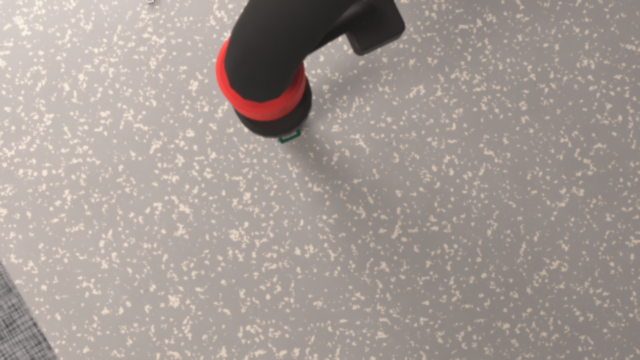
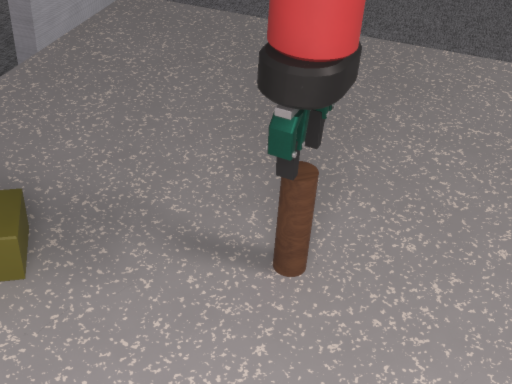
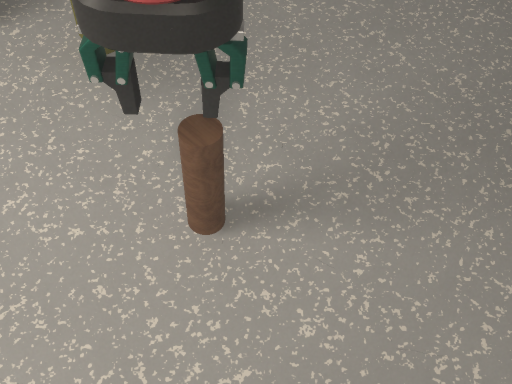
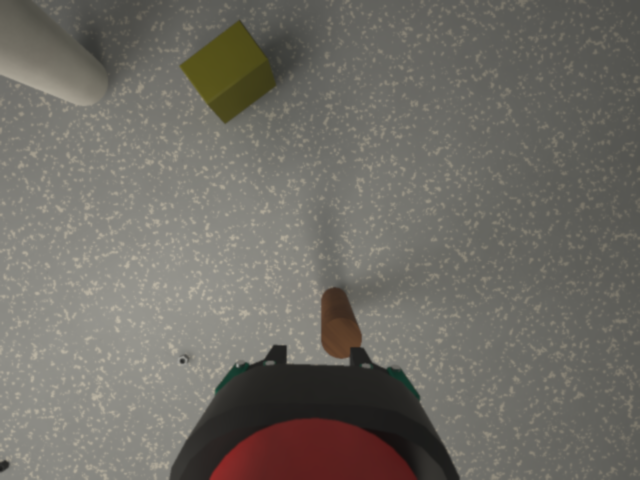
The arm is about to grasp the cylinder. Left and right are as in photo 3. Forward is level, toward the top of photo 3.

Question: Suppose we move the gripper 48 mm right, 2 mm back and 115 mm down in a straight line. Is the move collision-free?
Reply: No.
